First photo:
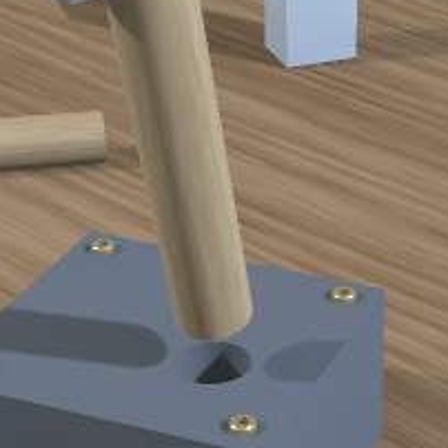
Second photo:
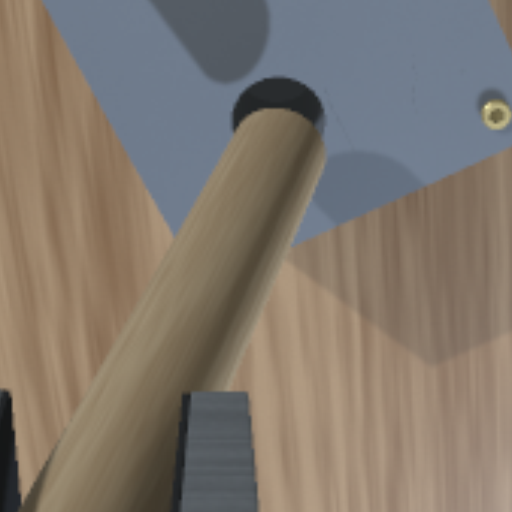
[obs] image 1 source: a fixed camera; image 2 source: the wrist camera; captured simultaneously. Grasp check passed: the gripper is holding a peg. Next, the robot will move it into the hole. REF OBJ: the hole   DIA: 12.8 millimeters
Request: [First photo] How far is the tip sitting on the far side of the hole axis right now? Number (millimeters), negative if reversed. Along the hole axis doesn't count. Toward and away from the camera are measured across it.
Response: -0.6
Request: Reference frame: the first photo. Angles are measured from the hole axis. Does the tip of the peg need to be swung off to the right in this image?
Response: No.
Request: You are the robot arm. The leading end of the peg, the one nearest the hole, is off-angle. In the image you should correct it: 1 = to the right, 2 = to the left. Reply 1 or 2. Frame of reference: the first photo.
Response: 2
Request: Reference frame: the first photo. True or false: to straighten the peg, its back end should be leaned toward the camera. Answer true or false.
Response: false
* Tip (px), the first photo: (213, 312)
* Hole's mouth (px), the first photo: (212, 362)
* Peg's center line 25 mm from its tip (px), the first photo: (190, 193)
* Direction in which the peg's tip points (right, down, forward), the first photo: [0.07, 0.74, 0.67]
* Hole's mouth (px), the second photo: (278, 121)
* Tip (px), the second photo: (279, 151)
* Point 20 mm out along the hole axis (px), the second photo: (279, 174)
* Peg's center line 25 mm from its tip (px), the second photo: (231, 247)
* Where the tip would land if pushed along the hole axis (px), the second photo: (278, 126)
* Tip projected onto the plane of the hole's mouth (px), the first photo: (215, 364)
